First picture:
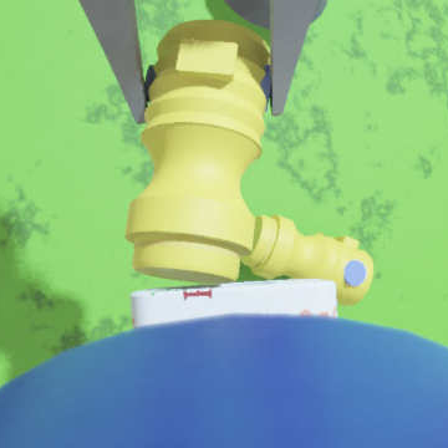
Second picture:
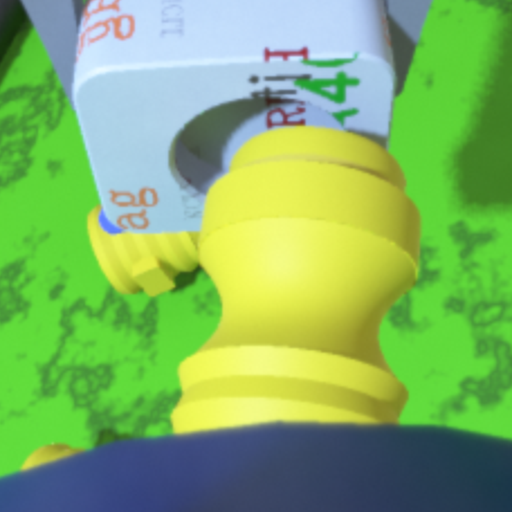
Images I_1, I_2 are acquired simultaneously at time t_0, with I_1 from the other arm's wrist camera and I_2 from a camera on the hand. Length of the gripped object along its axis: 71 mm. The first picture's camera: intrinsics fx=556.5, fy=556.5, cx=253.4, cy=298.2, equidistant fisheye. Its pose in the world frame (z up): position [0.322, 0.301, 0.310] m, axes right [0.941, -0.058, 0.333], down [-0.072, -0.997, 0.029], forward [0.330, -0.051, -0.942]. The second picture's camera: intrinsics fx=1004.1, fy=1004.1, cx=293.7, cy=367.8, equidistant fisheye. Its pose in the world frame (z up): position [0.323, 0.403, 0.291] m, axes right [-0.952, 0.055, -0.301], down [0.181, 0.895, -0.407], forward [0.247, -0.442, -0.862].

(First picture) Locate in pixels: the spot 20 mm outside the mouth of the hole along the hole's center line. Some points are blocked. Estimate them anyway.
(214, 213)
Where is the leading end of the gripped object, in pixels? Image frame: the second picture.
(318, 171)
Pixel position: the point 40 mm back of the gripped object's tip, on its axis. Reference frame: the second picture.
(291, 399)
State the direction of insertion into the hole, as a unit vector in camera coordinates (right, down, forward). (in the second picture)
[-0.05, -0.89, 0.45]
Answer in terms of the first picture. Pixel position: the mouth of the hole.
(218, 285)
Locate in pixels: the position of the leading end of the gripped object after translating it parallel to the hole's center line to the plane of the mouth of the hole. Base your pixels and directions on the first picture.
(185, 287)
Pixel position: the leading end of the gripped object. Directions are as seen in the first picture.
(184, 276)
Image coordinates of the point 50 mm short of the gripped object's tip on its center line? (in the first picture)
(206, 109)
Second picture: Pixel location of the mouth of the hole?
(262, 159)
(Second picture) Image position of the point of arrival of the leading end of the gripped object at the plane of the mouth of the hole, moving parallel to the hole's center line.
(317, 156)
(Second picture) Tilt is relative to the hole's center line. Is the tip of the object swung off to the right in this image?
Yes.
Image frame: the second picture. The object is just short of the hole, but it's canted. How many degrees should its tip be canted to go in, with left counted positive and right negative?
+10°
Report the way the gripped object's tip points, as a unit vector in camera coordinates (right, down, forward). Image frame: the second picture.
[0.11, -0.94, 0.32]
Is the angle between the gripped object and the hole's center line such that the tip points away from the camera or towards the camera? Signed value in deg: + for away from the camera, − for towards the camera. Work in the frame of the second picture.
-8
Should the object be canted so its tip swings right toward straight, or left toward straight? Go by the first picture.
Right
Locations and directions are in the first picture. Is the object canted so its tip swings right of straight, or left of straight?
Left
